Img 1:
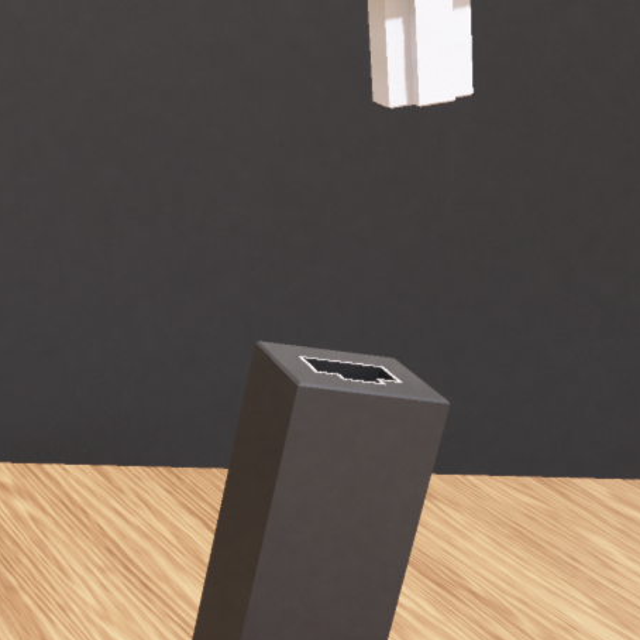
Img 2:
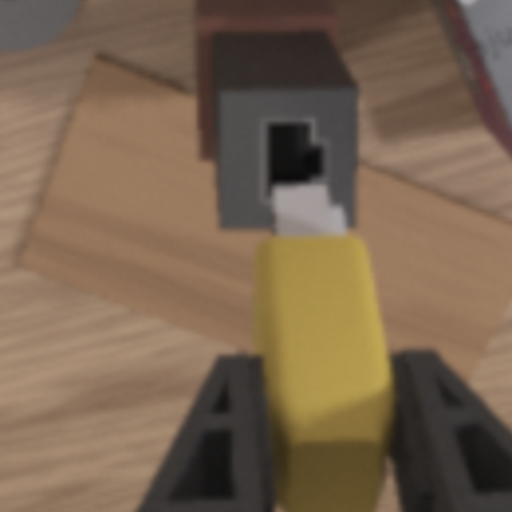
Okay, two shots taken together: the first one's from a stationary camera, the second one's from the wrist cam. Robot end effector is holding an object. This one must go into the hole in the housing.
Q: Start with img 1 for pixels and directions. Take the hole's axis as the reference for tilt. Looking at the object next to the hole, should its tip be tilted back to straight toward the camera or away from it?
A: Its tip should be tilted back toward the camera.

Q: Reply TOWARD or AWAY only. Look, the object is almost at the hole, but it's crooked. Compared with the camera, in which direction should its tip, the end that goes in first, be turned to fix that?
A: TOWARD

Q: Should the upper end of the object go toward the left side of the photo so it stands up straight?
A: No

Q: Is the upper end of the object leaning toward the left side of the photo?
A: Yes

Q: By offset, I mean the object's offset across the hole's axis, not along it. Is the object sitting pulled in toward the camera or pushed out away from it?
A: Pushed out away from the camera, 2.0 mm.
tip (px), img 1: (422, 98)
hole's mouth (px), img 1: (349, 369)
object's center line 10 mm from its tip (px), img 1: (419, 22)
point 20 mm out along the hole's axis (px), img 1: (382, 231)
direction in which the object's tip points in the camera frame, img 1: [0.13, 0.91, 0.39]
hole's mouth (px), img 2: (288, 161)
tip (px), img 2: (298, 223)
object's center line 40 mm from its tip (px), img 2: (327, 437)
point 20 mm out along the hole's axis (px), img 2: (298, 197)
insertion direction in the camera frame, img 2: [-0.01, -0.40, 0.92]
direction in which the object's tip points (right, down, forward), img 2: [-0.02, -0.65, 0.76]
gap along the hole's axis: 38.1 mm
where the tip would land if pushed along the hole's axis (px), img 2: (278, 150)
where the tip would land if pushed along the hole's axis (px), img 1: (357, 368)
